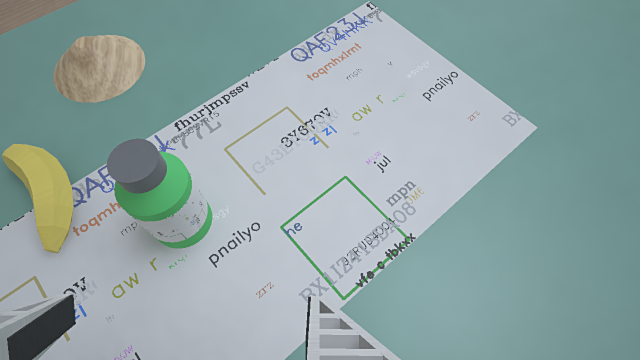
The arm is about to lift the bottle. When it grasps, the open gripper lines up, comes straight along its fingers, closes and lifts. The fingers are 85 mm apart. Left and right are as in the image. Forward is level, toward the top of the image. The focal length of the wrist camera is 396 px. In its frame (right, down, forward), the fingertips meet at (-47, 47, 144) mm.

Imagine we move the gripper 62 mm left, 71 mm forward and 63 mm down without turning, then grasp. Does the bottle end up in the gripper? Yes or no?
No
